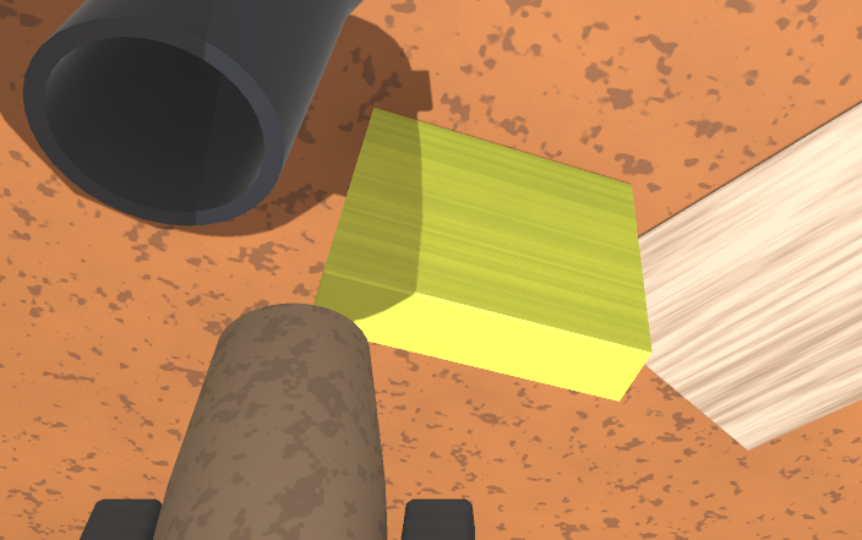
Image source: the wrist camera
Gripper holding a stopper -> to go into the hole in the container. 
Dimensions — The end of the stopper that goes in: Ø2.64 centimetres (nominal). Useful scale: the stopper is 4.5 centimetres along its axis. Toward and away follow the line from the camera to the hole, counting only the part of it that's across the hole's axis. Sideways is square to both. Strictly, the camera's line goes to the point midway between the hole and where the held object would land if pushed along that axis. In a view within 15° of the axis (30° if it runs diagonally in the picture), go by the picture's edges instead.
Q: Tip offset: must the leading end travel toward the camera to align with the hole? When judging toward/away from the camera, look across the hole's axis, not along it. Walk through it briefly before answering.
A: Leading end at (294, 355), hole at (156, 131)
Gap along the axis ≈ 5.2 mm
Pushed straight in, it lands at (302, 328)
Its miss has a component of 133.6 px away from the camera
Scale that way ≈ 5.12 px/mm
Offset = 133.6 / 5.12 = 26.1 mm
Answer: Yes
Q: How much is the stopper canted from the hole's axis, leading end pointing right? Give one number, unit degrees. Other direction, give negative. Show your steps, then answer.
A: Leading end at (294, 355)
20 mm back along its center line: (281, 475)
If it were straight, that would be at (256, 476)
The difference has a component of 21.8 px right
At about 7.85 px/mm, that's 21.8 / 7.85 = 2.8 mm
Its back end leans asin(2.8 / 20) = 8° that way, so its leading end points left
Answer: -8
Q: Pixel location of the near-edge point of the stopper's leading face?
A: (320, 306)
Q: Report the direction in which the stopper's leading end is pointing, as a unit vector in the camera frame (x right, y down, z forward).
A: [-0.16, -0.60, 0.78]
